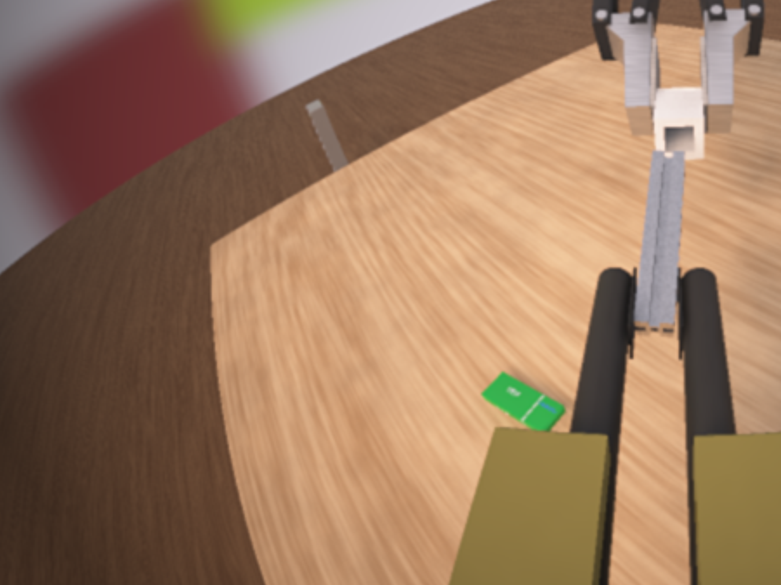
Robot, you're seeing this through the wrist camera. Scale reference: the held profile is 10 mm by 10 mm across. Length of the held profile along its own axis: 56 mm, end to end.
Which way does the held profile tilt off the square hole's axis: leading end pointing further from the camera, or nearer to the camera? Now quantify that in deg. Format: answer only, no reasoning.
16° nearer

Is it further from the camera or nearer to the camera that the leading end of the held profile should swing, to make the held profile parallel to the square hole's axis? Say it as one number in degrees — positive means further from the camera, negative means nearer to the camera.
+16

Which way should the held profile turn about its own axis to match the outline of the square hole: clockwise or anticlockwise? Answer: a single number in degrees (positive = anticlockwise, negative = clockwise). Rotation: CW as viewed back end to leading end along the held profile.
+3

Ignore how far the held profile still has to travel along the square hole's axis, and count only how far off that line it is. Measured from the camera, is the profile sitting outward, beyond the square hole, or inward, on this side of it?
Inward

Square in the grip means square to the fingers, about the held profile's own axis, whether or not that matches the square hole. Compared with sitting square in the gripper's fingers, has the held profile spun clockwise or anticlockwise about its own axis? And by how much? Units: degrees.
1° anticlockwise
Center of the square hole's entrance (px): [679, 139]
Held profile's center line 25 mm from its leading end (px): [663, 228]
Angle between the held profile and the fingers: 28°
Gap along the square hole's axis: 19 mm
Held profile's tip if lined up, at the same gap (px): [678, 170]
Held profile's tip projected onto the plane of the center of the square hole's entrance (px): [670, 130]
